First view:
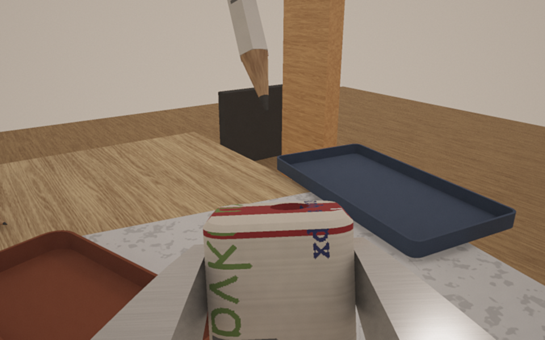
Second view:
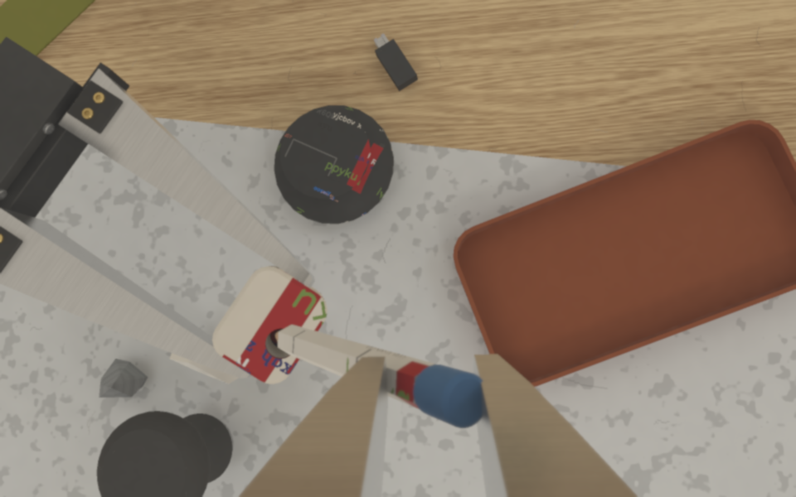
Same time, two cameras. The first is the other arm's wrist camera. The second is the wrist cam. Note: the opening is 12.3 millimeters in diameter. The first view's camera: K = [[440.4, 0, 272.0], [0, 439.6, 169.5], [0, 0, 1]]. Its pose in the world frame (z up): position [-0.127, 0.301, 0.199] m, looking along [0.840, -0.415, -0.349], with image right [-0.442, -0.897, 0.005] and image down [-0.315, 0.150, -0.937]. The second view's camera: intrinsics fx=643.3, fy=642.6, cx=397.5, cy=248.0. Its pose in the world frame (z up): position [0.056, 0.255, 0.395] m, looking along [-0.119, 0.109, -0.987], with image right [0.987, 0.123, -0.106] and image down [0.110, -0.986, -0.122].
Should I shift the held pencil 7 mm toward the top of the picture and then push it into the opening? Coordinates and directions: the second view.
No. That move goes the wrong way. Tilt the held pencil's back end 18.2° to the left, pivoting on its leading end. Move the held pencil 7 mm toward the bottom of the picture. Then push it straight in.

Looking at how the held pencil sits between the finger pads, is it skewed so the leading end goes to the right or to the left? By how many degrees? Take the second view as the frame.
28.7° left

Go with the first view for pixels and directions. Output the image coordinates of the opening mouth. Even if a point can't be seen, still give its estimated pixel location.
(289, 206)

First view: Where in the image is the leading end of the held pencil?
(266, 110)

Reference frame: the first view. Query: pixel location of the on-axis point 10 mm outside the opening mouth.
(288, 174)

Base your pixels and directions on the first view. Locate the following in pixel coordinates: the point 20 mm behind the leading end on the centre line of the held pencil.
(252, 49)

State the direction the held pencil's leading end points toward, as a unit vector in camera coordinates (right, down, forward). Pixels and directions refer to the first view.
[0.22, 0.96, -0.17]

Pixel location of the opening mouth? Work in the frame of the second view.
(280, 343)

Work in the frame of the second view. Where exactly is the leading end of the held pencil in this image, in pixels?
(276, 334)

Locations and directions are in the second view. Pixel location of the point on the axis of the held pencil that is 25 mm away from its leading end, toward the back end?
(297, 341)

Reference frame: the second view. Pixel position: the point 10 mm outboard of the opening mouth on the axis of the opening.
(279, 346)

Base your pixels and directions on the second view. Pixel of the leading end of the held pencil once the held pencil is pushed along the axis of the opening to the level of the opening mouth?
(279, 326)

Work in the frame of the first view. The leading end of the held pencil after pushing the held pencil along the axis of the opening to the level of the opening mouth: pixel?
(271, 209)
